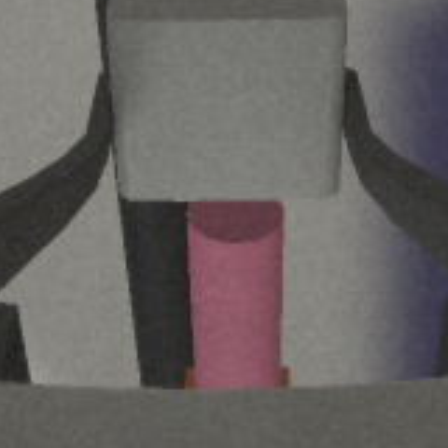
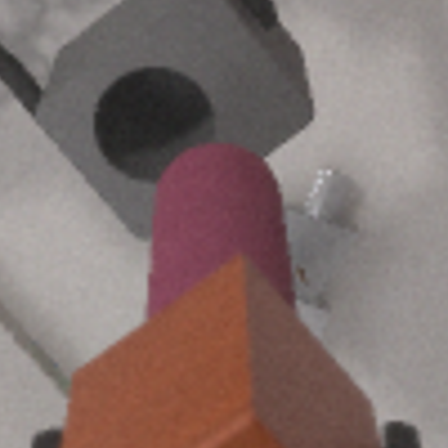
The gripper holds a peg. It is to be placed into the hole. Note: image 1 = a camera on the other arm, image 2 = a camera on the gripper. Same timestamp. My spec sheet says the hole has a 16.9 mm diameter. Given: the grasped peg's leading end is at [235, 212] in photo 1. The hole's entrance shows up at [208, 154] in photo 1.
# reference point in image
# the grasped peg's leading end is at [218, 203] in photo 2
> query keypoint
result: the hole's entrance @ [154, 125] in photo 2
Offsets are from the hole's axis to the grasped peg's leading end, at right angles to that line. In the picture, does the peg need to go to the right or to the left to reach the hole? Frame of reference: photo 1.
It needs to go to the left.
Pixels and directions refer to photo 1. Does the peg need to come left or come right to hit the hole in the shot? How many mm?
Left, 4.1 mm
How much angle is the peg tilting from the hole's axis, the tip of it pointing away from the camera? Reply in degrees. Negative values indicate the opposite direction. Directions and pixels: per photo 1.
0
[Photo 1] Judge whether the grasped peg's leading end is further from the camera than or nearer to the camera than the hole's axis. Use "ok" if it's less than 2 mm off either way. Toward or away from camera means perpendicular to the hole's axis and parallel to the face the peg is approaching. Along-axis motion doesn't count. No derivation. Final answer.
Further
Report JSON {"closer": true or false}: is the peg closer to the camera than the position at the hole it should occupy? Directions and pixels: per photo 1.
{"closer": false}
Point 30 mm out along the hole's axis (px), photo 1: [212, 296]
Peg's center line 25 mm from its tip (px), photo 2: [220, 281]
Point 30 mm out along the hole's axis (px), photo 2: [146, 201]
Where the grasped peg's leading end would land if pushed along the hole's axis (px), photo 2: [217, 156]
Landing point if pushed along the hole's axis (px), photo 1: [234, 122]
